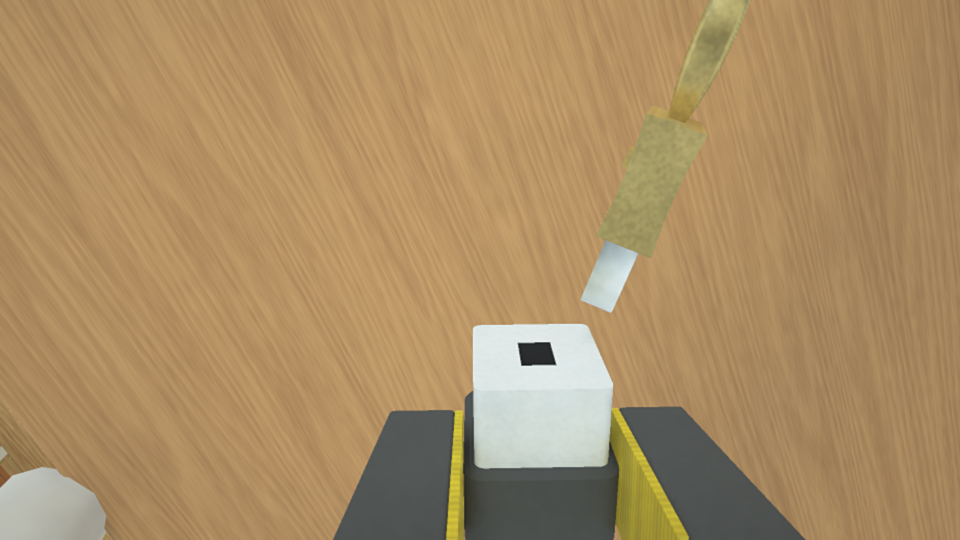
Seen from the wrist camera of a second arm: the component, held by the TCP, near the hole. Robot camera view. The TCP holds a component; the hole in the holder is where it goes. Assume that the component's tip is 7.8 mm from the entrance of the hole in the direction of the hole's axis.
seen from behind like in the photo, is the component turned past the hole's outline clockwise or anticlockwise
clockwise

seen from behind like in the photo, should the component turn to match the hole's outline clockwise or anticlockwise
anticlockwise

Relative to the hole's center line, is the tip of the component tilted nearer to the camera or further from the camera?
Further

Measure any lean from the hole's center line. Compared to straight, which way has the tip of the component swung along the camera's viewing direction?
Away from the camera

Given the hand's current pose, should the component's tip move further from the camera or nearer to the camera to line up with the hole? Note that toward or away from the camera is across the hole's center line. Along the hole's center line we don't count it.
Nearer

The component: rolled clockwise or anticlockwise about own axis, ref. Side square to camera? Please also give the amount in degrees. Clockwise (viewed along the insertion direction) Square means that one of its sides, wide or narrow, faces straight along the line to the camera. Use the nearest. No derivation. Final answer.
Anticlockwise, 2°

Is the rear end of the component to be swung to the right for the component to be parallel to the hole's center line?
No

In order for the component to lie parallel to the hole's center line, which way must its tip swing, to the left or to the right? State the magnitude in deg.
Right, 19°

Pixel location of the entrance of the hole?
(536, 353)

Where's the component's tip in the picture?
(598, 298)

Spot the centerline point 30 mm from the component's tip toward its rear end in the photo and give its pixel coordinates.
(694, 78)

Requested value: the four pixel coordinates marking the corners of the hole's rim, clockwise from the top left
(517, 342), (550, 342), (556, 365), (521, 365)

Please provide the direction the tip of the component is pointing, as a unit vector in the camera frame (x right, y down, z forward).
[-0.30, 0.88, 0.38]

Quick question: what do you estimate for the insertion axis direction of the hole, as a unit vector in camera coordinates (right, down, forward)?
[0.01, 0.95, 0.32]

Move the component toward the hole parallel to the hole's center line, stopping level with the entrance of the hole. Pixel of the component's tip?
(595, 350)
